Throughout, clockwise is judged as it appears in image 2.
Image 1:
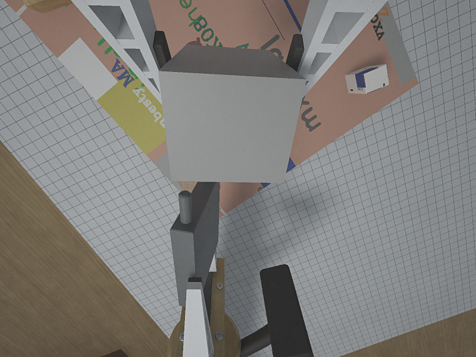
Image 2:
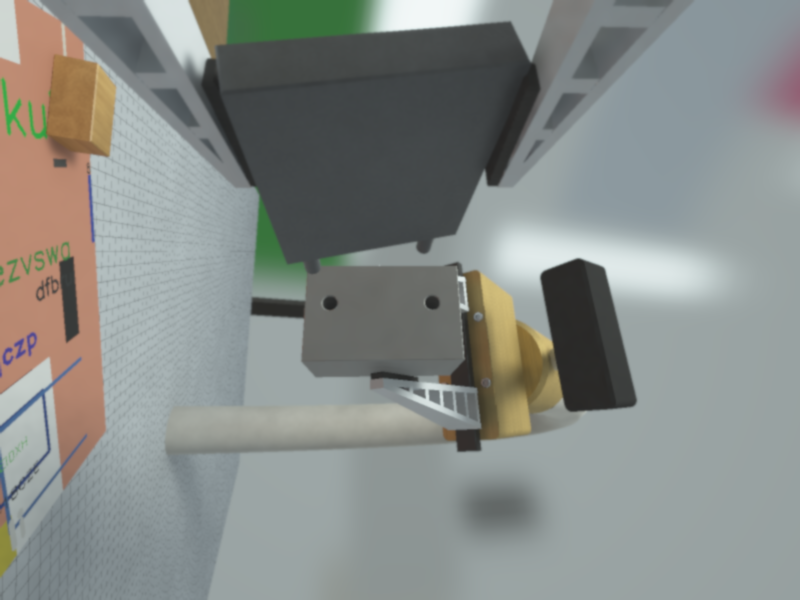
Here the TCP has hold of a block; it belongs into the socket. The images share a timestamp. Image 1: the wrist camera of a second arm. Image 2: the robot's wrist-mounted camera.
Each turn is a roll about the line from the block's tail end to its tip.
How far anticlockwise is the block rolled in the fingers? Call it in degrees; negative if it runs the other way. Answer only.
12.1
